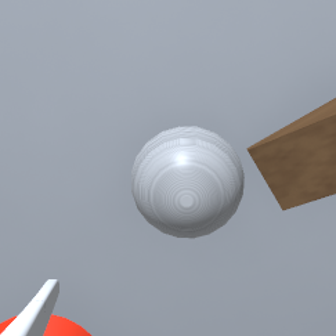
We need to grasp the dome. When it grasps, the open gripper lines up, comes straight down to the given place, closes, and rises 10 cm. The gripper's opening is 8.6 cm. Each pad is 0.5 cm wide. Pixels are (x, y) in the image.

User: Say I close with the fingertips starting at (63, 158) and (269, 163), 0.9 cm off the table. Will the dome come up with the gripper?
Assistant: No
